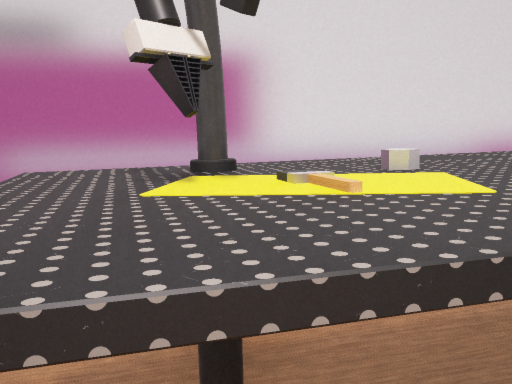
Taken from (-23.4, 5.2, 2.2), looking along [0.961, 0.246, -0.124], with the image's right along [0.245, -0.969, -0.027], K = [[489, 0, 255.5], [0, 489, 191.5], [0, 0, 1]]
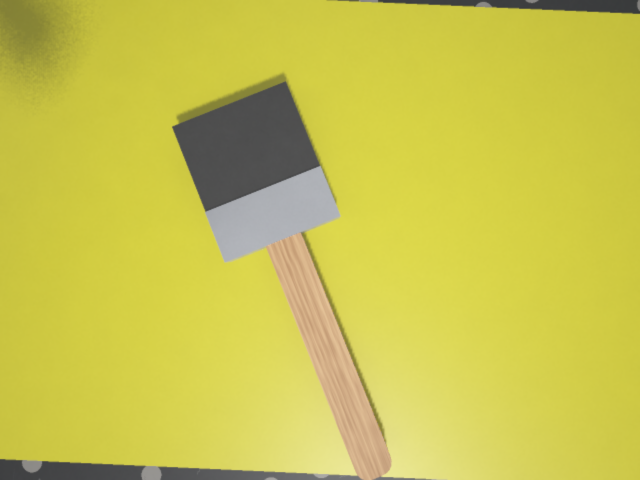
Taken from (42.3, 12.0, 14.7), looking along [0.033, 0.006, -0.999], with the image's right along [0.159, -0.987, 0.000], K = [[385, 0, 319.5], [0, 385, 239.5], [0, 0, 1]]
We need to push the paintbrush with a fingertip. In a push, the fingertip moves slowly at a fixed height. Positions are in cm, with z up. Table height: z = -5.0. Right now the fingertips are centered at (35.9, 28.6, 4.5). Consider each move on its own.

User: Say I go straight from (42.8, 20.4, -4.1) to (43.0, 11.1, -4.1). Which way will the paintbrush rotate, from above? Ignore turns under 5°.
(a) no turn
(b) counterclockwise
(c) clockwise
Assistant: c

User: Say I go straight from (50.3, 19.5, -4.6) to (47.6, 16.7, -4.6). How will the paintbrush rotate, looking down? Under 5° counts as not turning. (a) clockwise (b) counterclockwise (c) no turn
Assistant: c

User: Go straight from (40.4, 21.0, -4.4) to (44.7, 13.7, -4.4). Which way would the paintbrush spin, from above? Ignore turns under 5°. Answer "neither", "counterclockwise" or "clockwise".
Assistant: clockwise

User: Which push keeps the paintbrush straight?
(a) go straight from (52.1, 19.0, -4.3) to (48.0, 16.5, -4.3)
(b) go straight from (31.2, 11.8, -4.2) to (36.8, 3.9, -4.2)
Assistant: (a)

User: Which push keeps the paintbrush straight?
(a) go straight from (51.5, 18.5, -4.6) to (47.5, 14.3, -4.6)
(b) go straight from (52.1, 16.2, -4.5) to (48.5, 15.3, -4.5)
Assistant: (b)

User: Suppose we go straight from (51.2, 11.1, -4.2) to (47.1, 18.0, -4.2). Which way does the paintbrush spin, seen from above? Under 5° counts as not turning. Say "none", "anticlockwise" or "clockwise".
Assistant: anticlockwise
